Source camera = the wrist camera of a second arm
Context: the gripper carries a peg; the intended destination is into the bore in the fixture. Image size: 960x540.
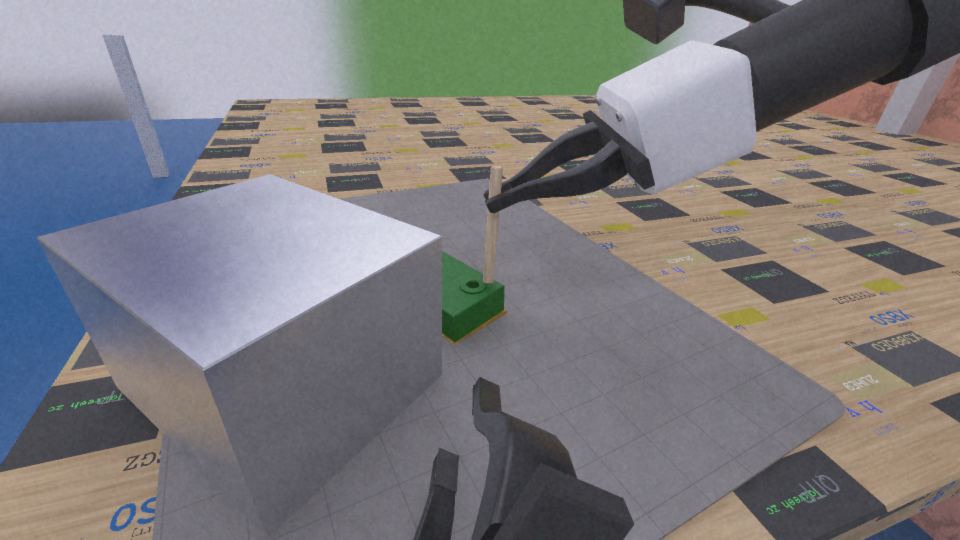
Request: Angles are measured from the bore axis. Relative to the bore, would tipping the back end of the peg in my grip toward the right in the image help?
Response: No
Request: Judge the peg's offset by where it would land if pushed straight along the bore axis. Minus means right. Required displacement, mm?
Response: 9.7 mm
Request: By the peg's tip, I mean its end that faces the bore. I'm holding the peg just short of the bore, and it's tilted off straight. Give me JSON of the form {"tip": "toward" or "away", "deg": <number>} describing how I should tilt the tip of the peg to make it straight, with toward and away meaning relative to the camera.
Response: {"tip": "away", "deg": 12}
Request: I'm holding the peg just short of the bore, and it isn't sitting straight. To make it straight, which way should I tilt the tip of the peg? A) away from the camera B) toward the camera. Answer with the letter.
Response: A
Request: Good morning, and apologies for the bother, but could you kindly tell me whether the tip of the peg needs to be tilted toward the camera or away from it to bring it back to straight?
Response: Away
